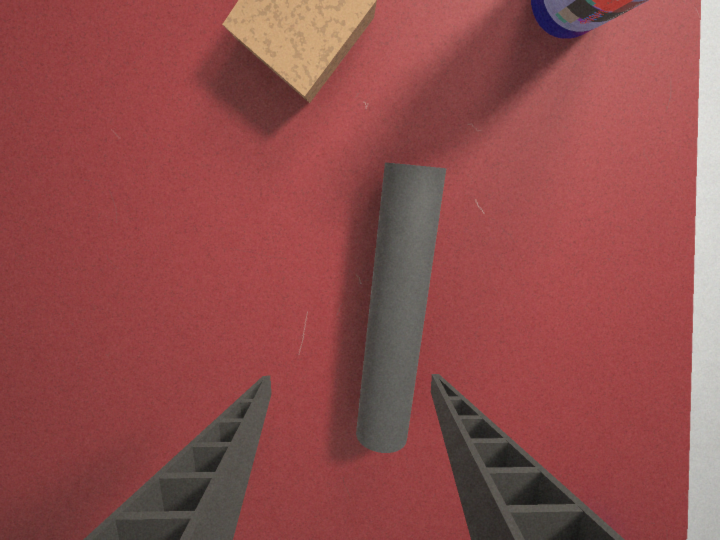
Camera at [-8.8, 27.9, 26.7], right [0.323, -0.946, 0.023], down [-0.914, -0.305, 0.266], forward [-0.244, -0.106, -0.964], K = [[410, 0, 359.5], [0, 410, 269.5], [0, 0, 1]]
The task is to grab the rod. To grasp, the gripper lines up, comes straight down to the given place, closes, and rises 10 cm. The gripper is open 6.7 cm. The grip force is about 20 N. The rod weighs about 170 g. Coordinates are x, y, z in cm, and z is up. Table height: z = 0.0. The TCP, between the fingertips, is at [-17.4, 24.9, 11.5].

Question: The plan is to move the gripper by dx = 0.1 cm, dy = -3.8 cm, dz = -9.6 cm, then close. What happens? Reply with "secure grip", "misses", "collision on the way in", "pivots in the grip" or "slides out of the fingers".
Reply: secure grip

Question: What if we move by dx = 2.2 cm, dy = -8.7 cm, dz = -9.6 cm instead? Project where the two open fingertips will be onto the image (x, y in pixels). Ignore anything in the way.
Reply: [437, 313] and [538, 313]

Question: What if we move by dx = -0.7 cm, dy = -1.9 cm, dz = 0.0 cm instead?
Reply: [308, 411] and [465, 409]

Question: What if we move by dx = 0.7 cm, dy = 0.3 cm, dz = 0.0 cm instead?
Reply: [269, 368] and [431, 366]

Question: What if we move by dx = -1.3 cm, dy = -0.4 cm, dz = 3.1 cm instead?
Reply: [254, 468] and [443, 465]

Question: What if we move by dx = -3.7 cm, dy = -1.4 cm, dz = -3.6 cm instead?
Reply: [291, 415] and [418, 413]

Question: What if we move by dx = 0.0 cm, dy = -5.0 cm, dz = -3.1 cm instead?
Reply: [378, 379] and [510, 378]

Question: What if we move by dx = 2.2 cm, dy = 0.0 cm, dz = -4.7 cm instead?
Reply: [299, 299] and [429, 298]

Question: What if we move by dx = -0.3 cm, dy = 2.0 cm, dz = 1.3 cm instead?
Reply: [212, 394] and [386, 392]
